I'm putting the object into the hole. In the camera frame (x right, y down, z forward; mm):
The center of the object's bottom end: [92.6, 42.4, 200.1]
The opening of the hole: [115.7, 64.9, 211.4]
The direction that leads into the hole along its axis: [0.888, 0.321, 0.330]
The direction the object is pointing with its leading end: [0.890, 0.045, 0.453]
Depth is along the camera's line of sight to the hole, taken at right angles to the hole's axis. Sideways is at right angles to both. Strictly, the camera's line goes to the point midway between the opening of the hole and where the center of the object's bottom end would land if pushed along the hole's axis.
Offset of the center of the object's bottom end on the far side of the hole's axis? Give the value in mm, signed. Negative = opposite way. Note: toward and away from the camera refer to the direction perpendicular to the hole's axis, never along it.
-2.3

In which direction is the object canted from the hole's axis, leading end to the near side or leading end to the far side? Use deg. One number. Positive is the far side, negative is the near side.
7

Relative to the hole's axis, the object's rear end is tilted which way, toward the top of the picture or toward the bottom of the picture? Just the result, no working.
Down

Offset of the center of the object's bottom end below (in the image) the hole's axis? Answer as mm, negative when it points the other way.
-13.2
